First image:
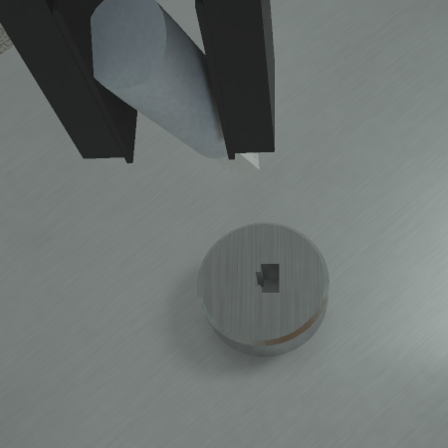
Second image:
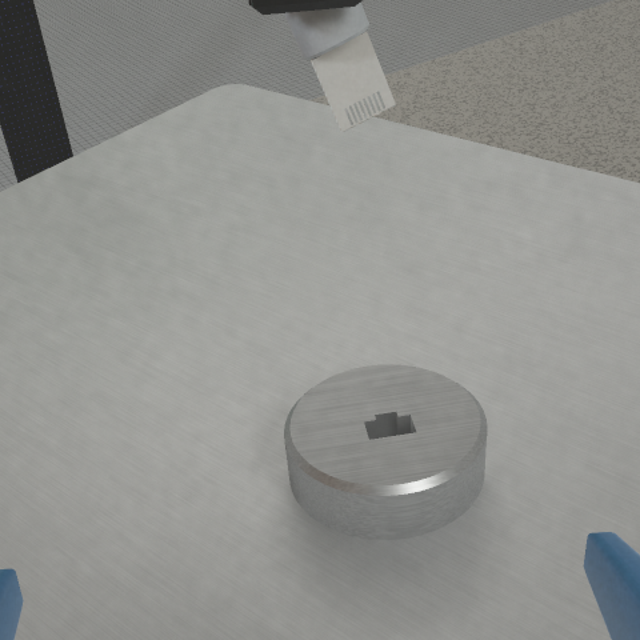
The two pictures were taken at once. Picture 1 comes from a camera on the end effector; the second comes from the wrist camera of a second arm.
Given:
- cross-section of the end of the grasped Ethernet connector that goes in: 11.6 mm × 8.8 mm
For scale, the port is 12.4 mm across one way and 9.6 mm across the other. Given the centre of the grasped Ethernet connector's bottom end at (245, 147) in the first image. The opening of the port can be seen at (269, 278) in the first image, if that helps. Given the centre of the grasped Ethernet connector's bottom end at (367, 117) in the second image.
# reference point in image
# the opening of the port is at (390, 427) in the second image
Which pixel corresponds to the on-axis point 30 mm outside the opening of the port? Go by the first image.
(263, 241)
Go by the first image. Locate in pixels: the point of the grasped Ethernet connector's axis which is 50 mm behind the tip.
(125, 41)
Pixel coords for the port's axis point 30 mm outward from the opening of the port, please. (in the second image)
(387, 330)
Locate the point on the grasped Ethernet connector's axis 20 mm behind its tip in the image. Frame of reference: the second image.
(326, 17)
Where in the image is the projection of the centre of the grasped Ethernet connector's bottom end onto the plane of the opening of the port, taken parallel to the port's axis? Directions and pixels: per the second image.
(379, 429)
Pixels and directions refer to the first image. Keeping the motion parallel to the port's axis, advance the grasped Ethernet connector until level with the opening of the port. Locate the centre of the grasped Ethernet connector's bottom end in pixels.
(270, 284)
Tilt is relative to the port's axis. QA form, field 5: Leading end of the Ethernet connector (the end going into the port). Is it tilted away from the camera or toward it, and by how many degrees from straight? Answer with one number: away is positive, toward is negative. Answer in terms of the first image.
16°
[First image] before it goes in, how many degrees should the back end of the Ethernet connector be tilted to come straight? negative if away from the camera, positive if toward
-16°
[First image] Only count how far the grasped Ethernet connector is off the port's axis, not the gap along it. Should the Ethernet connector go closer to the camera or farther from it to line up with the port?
Farther
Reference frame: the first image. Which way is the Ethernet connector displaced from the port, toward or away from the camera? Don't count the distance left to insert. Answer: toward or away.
toward
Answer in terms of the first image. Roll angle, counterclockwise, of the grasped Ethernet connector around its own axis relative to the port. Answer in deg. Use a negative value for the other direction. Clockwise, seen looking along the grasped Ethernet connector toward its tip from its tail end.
0
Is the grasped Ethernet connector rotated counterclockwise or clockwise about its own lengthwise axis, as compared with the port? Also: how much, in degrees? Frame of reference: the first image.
0 degrees
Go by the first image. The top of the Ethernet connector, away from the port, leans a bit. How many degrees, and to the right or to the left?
17° to the left
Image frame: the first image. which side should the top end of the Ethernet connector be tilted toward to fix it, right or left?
right
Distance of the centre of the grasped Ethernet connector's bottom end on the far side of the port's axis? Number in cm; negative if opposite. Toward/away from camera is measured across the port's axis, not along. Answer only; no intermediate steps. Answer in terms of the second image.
-0.1
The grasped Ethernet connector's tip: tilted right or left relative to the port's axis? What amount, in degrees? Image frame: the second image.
Right, 21 degrees
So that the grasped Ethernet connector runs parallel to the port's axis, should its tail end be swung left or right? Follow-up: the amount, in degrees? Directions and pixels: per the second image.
Right, 21 degrees
